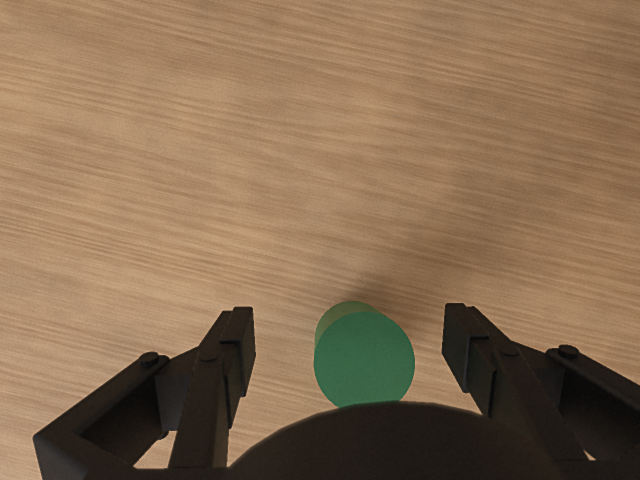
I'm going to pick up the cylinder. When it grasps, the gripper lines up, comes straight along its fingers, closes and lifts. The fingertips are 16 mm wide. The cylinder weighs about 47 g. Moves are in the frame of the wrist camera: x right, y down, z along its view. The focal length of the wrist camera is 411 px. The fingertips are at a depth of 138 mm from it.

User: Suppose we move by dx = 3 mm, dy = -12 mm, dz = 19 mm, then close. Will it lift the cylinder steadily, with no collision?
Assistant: No

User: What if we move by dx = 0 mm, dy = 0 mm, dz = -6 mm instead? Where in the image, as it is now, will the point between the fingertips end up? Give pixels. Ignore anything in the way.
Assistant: (350, 334)

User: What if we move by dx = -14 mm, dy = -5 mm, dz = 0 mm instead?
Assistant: (306, 315)

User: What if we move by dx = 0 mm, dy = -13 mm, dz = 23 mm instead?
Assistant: (344, 284)

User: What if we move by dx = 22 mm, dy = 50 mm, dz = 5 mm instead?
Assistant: (411, 470)

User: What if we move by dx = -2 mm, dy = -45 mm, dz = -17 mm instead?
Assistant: (346, 188)

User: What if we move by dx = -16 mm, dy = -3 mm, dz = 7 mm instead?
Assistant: (301, 317)

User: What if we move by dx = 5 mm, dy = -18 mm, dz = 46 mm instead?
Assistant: (352, 267)

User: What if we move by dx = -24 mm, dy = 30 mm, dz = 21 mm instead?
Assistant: (281, 396)
